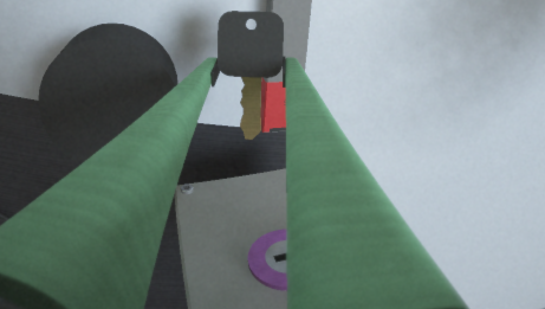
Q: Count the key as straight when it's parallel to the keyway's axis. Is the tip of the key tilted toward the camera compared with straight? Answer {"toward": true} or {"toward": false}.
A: {"toward": true}

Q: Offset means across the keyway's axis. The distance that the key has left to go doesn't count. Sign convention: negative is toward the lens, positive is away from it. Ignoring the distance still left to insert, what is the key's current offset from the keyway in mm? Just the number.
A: 41.1

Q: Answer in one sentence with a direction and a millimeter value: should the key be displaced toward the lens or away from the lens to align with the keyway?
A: It should be displaced 41.1 mm toward the lens.

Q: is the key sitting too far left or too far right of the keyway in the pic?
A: too far left

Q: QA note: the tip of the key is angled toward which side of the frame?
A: Left

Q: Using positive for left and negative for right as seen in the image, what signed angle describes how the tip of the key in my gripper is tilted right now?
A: 3°

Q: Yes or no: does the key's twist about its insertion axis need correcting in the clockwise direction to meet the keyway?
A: No
